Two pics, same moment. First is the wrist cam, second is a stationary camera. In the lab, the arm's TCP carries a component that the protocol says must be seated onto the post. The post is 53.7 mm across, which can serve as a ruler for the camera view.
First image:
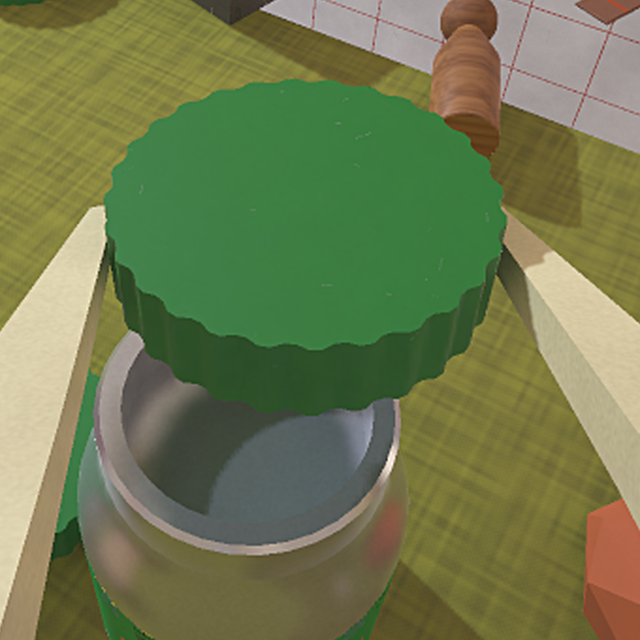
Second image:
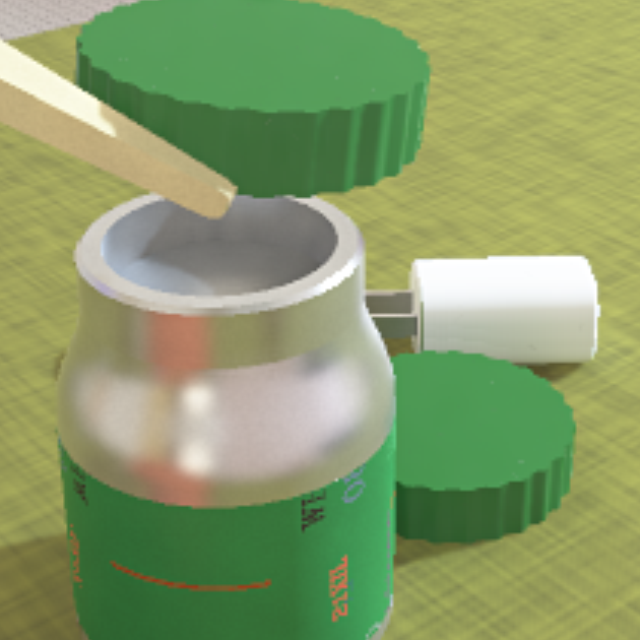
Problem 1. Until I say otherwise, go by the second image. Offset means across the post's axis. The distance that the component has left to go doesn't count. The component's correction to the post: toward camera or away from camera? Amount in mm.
Away from camera, 11 mm.
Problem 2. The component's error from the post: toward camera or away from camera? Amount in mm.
Toward camera, 11 mm.
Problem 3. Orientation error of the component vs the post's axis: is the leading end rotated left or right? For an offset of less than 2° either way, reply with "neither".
left
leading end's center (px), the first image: [299, 260]
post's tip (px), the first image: [246, 402]
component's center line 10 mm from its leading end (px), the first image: [301, 215]
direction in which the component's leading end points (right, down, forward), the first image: [0.04, 0.71, 0.70]
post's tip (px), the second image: [219, 239]
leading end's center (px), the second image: [249, 125]
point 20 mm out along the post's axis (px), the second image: [215, 140]
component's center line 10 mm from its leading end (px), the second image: [253, 70]
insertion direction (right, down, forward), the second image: [0.01, 0.90, 0.43]
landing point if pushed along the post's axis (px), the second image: [253, 266]
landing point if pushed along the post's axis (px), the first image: [289, 355]
